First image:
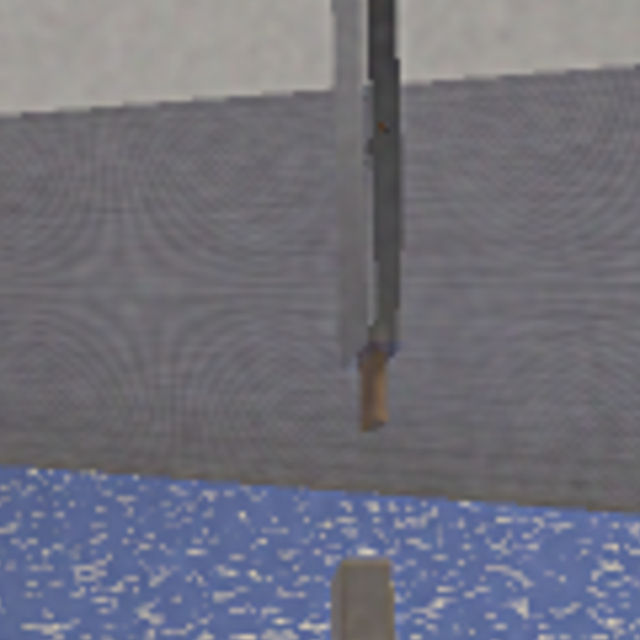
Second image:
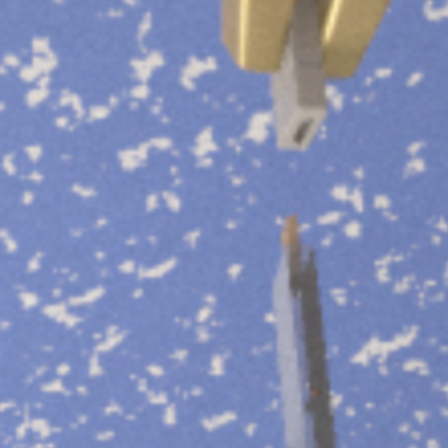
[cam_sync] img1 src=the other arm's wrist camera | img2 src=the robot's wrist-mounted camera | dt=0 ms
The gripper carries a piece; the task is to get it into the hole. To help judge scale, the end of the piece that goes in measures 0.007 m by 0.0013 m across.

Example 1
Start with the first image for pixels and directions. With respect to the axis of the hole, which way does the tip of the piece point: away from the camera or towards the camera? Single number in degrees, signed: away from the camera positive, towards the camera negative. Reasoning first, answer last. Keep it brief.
Tip at (375, 426)
30 mm back along its center line: (367, 141)
If it were straight, that would be at (359, 148)
The difference has a component of 6.6 px towards the camera
At about 4.18 px/mm, that's 6.6 / 4.18 = 1.6 mm
Its rear end leans asin(1.6 / 30) = 3° that way, so its tip points away from the camera
=> 3

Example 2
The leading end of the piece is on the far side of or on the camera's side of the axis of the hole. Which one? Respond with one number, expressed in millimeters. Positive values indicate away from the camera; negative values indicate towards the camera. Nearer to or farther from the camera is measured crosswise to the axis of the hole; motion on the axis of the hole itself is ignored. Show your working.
The first image: tip at (375, 426), hole at (359, 568)
The second image: tip at (288, 226), hole at (302, 130)
Let g be the gap along the axis, d the offset away from the first image's camera, and s the offset to the right in the first image
s ≈ 2.2 mm
In the first image it looks 13.8 mm out along the axis: 0.98 g - 0.19 d = 13.8
In the second image it looks 13.3 mm out along the axis: 0.84 g + 0.49 d - 0.26 s = 13.3
Solving: g = 14.7 mm, d = 3.1 mm
=> 3.1

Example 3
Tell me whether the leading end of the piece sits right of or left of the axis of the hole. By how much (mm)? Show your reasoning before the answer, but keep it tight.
Tip at (375, 426), hole at (359, 568)
Gap along the axis ≈ 14.7 mm
Pushed straight in, it lands at (383, 574)
Its miss has a component of 23.8 px right
Scale that way ≈ 10.66 px/mm
Offset = 23.8 / 10.66 = 2.2 mm
=> right, 2.2 mm

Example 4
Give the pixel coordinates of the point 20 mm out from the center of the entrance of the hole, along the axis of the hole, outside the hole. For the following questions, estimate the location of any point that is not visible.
(349, 365)

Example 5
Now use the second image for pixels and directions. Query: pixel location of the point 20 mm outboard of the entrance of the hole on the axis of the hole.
(315, 249)

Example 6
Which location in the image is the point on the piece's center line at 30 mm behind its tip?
(307, 418)

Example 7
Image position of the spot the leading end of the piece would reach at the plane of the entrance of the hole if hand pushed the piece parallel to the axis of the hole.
(279, 140)
